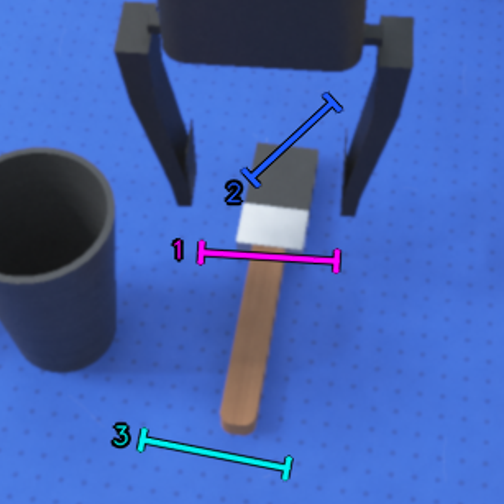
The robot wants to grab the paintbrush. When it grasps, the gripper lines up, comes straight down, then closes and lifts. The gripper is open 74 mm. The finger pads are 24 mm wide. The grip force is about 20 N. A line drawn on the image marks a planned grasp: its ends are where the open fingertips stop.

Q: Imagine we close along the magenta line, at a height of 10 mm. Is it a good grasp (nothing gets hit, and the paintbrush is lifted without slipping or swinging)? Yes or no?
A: Yes
